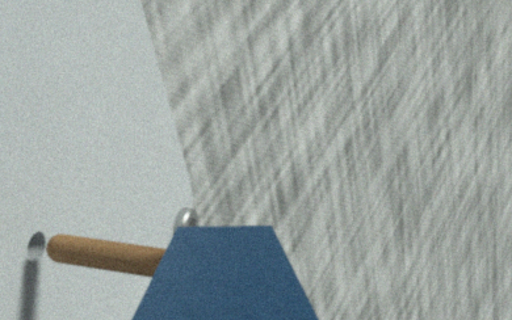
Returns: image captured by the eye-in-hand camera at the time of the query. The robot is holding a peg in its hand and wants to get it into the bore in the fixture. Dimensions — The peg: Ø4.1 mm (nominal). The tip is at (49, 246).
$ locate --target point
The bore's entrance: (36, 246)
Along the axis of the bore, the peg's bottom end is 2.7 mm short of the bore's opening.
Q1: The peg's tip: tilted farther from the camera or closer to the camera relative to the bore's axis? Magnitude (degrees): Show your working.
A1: If it were straight, the peg would be seen about 58° from end-on
It's seen about 55° from end-on
Its tail end leans 58 - 55 = 3° closer to the camera, so its tip points farther from the camera
Answer: Farther, 3°

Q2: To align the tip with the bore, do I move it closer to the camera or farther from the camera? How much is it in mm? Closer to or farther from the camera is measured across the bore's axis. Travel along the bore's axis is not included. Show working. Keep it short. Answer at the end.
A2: Tip at (49, 246), bore at (36, 246)
Gap along the axis ≈ 2.7 mm
Pushed straight in, it lands at (33, 242)
Its miss has a component of 4.1 px closer to the camera
Scale that way ≈ 3.86 px/mm
Offset = 4.1 / 3.86 = 1.1 mm
Answer: Farther, 1.1 mm

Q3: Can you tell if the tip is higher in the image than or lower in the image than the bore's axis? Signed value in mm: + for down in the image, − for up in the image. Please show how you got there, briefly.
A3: Tip at (49, 246), bore at (36, 246)
Gap along the axis ≈ 2.7 mm
Pushed straight in, it lands at (33, 242)
Its miss has a component of 3.5 px up in the image
Scale that way ≈ 7.07 px/mm
Offset = 3.5 / 7.07 = 0.5 mm
Answer: -0.5
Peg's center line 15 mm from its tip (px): (139, 260)
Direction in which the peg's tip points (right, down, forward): [-0.89, -0.08, 0.45]
